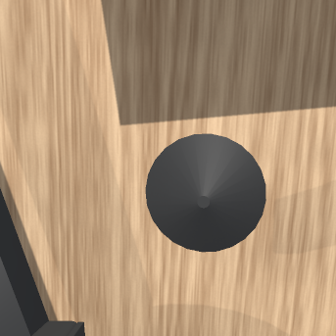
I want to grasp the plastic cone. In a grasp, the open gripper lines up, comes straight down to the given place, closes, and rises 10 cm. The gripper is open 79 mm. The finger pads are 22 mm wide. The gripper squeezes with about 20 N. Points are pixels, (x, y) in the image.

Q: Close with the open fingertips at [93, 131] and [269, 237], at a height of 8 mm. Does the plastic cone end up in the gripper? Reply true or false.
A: false
